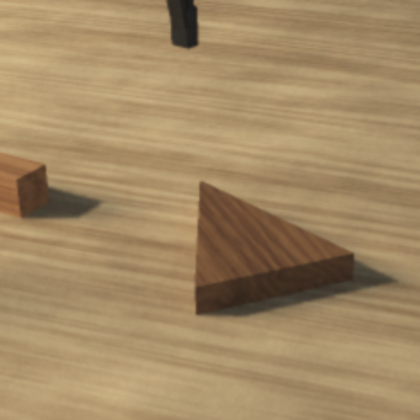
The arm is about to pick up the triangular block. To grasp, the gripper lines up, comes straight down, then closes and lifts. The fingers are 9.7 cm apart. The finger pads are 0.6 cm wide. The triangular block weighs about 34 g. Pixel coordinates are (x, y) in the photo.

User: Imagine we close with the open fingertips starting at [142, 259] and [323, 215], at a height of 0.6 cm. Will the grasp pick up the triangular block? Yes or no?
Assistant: Yes
